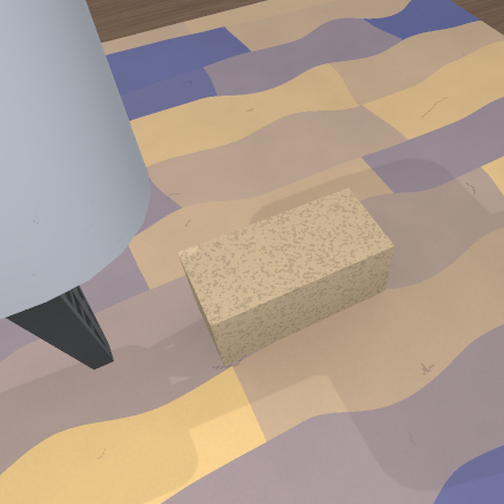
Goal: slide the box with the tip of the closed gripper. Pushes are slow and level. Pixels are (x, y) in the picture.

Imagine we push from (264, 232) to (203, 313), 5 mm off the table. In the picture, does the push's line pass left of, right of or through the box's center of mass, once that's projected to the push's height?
Left of it

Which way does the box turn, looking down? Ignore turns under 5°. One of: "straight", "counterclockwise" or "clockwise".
counterclockwise
